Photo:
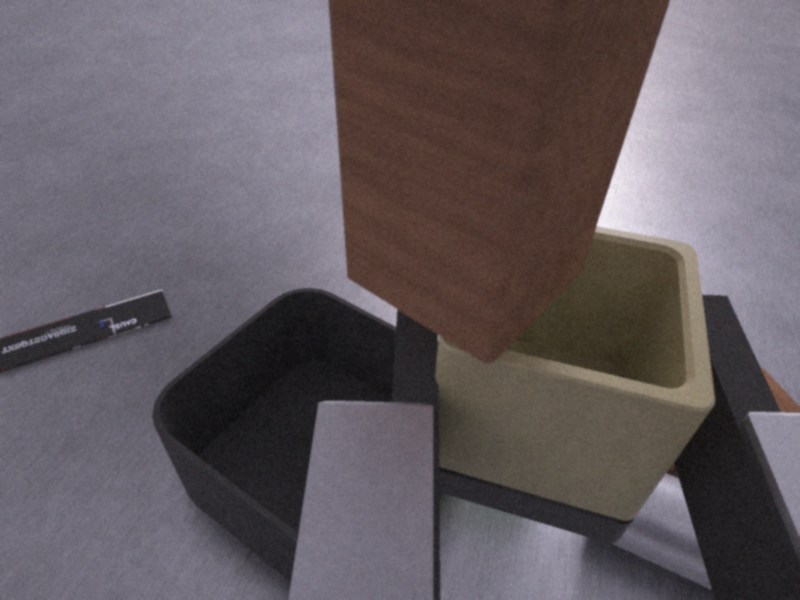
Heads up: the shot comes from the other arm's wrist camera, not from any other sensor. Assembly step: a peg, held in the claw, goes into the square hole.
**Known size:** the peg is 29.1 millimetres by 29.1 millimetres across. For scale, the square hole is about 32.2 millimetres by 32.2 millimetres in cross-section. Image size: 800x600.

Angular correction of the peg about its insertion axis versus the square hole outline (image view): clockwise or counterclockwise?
counterclockwise
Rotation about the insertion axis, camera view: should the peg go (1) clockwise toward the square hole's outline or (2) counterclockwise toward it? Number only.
2
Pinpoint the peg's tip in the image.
(466, 271)
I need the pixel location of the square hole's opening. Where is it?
(579, 289)
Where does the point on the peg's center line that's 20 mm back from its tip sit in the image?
(480, 164)
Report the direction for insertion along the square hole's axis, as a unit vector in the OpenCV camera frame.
[-0.02, 0.72, 0.69]
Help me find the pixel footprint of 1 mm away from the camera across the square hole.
4.0
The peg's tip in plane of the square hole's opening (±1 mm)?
yes
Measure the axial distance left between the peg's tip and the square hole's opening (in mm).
0.4
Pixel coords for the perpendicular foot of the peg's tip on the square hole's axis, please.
(580, 287)
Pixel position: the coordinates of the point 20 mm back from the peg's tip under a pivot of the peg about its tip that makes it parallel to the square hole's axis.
(480, 164)
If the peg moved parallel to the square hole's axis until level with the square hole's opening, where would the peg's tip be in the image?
(466, 273)
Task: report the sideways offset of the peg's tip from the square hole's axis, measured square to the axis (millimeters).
18.6
